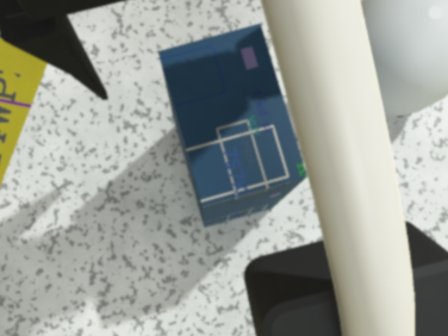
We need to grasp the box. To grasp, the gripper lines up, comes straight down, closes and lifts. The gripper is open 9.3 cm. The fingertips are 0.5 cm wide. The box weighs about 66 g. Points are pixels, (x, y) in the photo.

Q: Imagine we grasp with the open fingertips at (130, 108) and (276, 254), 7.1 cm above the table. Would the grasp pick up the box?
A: No.
